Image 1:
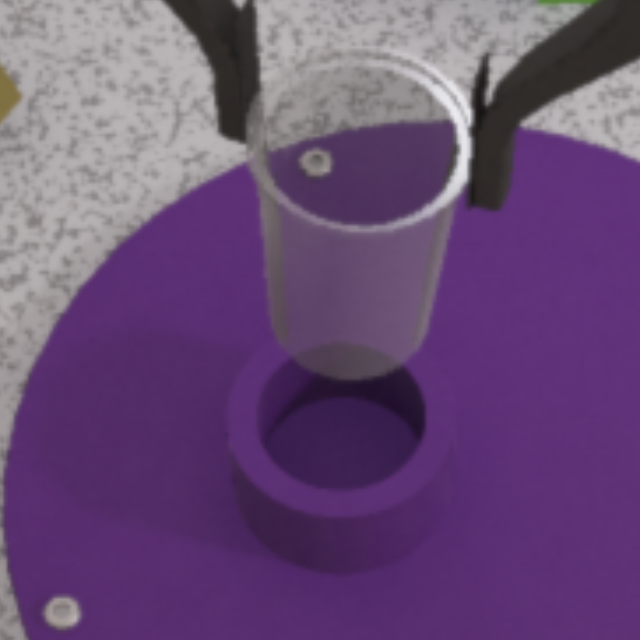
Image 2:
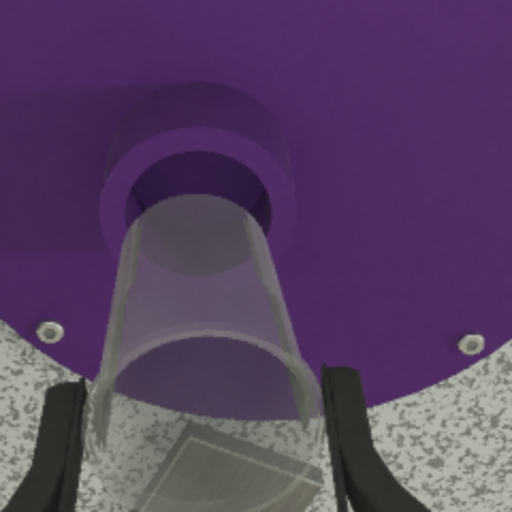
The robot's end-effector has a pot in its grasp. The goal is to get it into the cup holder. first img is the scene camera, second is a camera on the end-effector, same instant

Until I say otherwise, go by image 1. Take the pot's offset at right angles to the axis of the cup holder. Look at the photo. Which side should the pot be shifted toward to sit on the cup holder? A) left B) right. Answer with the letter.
A
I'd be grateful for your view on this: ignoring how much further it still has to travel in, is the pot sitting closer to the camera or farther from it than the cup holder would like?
farther
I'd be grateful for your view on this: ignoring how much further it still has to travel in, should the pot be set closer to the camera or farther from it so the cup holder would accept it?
closer
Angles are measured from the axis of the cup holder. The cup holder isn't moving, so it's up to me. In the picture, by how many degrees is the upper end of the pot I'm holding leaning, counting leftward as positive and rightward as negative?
-3°
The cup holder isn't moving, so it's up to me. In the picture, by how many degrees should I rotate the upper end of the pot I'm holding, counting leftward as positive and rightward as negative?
3°
